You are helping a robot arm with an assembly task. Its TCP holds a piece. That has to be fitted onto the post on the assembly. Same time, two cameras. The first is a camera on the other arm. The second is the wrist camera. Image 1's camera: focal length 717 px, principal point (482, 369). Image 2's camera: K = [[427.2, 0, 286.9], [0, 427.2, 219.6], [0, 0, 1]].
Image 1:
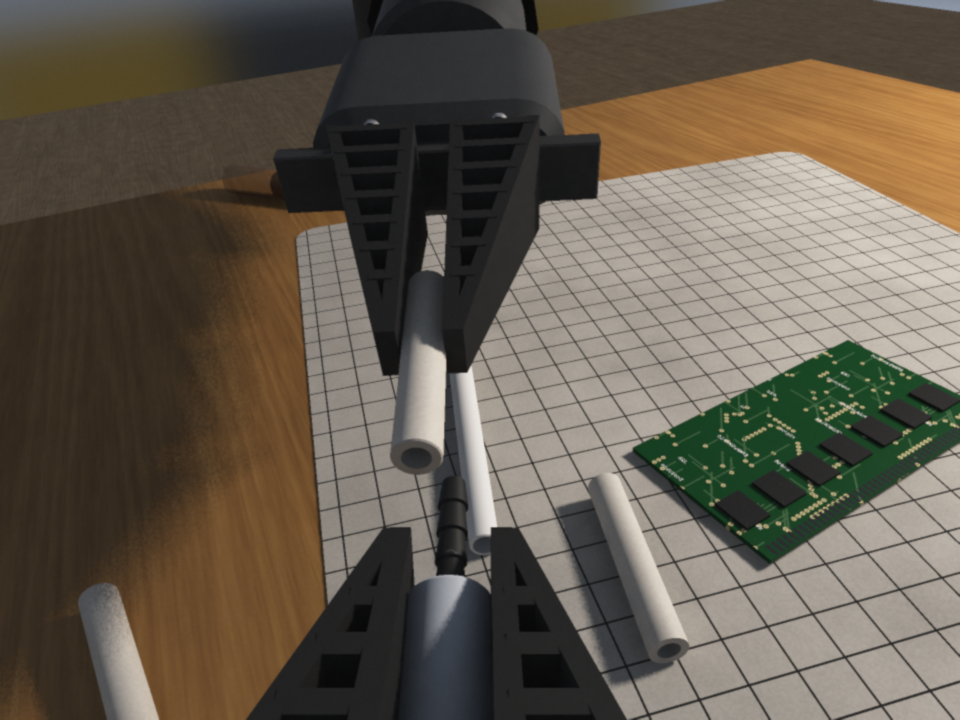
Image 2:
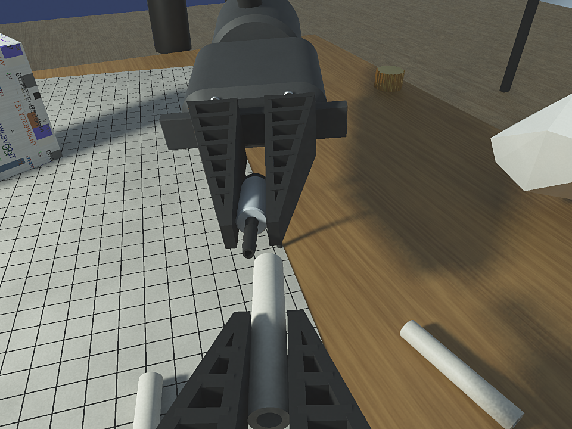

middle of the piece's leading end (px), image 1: (416, 458)
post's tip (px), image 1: (453, 483)
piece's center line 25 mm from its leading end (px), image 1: (422, 365)
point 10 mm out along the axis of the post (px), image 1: (455, 438)
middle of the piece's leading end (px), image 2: (268, 263)
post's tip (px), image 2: (248, 253)
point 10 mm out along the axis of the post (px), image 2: (246, 272)
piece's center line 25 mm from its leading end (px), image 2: (268, 322)
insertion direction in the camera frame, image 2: [-0.02, -0.50, 0.87]
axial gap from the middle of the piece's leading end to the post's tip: 5.8 mm
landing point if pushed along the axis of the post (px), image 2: (268, 253)
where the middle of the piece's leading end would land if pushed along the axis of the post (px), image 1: (414, 485)

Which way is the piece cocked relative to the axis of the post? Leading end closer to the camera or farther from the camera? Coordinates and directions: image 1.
closer

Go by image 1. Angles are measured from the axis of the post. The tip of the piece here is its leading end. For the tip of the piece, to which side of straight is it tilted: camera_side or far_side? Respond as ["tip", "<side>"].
["tip", "camera_side"]

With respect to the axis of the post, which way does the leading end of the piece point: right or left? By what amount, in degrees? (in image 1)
1 degree right

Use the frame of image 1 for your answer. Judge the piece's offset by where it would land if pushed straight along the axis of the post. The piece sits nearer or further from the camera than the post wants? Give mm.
Further, 1.0 mm.

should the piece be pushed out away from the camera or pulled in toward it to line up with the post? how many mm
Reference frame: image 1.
pulled in toward the camera, 1.0 mm

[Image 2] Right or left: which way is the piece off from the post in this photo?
It's off to the right.

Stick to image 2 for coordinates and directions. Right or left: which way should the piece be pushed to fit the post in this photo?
It should be pushed to the left.
